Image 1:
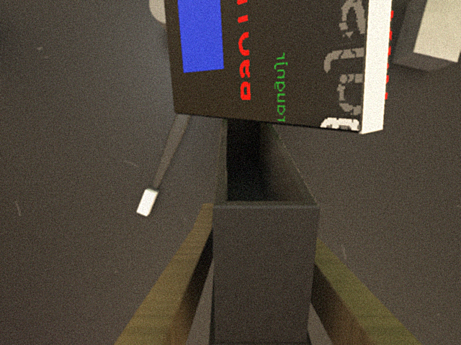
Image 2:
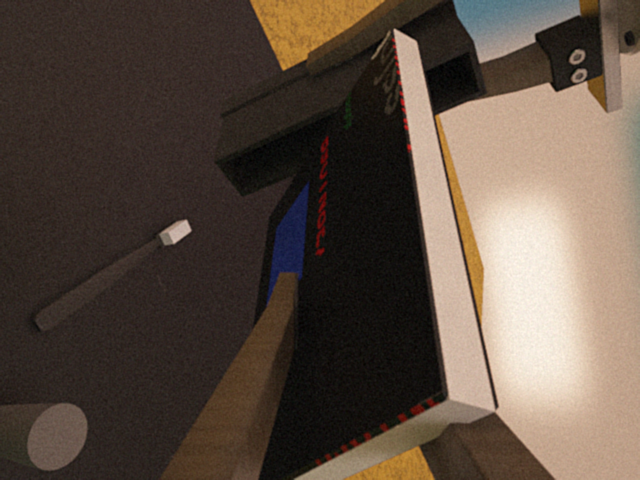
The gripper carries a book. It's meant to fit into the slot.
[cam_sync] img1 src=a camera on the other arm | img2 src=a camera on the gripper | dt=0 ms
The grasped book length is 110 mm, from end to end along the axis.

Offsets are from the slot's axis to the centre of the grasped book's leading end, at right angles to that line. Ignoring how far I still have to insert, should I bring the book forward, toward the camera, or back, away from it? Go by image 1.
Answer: I should bring it forward.
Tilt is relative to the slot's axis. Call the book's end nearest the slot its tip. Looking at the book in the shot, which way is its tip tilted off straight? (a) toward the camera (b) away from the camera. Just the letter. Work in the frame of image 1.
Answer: a
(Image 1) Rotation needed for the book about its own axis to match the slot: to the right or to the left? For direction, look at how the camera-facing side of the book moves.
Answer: left
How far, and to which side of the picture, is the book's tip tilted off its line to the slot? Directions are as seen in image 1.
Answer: 3° to the right
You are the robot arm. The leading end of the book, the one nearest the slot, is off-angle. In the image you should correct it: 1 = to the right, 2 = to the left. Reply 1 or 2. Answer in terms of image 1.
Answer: 2
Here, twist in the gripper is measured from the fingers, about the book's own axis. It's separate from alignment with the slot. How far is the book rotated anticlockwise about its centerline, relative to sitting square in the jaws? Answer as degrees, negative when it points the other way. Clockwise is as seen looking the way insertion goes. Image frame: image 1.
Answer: -26
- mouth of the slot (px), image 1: x=250, y=138
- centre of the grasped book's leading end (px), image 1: x=249, y=119
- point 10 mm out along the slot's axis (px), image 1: x=251, y=107
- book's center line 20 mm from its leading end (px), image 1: x=246, y=56
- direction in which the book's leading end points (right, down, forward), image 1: [0.05, 0.96, 0.27]
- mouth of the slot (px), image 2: x=343, y=129
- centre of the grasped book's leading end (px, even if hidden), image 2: x=331, y=143
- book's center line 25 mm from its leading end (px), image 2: x=329, y=191
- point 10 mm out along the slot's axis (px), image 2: x=345, y=144
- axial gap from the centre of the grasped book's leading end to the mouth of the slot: 5.3 mm
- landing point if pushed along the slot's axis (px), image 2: x=330, y=135
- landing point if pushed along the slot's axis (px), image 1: x=248, y=134
